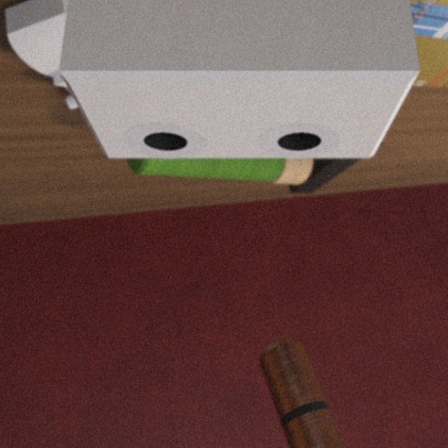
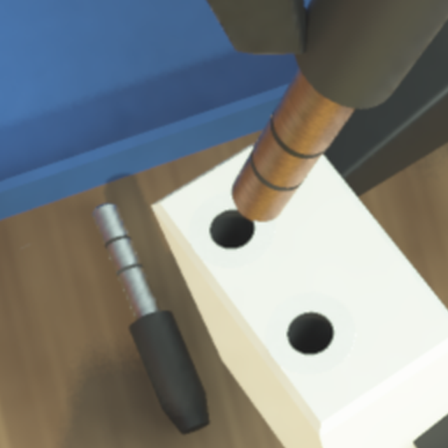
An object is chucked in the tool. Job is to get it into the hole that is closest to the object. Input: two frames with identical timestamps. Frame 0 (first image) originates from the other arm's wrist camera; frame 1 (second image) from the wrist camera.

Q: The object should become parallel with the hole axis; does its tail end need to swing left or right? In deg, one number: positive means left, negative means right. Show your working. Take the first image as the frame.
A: Tip at (278, 347)
10 mm back along its center line: (306, 420)
If it were straight, that would be at (280, 427)
The difference has a component of 26.2 px right
At about 7.87 px/mm, that's 26.2 / 7.87 = 3.3 mm
Its tail end leans asin(3.3 / 10) = 19° that way, so its tip points left
Answer: 19

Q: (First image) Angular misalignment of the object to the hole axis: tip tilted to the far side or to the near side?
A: Far side

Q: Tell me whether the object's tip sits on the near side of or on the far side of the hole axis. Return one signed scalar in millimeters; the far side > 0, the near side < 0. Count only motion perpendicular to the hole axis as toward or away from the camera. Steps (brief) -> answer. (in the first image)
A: The first image: tip at (278, 347), hole at (299, 141)
The second image: tip at (256, 199), hole at (310, 333)
Let g be the gap along the axis, d the offset away from the first image's camera, and s the offset to the right in the first image
s ≈ -4.0 mm
In the first image it looks 27.9 mm out along the axis: 0.91 g + 0.43 d + 0.01 s = 27.9
In the second image it looks -2.4 mm across the axis (right is positive): -0.89 d + 0.45 s = -2.4
Solving: g = 30.4 mm, d = 0.7 mm
Answer: 0.7

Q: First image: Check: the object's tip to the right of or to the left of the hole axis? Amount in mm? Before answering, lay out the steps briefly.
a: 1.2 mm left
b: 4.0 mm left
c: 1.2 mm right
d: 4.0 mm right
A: Tip at (278, 347), hole at (299, 141)
Gap along the axis ≈ 30.5 mm
Pushed straight in, it lands at (273, 144)
Its miss has a component of 26.0 px left
Scale that way ≈ 6.45 px/mm
Offset = 26.0 / 6.45 = 4.0 mm
Answer: b

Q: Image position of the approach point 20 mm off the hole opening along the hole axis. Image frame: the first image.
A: (304, 269)

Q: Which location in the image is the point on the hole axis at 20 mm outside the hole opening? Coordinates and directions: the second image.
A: (293, 264)

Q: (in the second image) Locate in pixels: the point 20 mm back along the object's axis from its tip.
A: (311, 112)

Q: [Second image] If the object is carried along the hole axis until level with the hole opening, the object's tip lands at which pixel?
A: (289, 317)
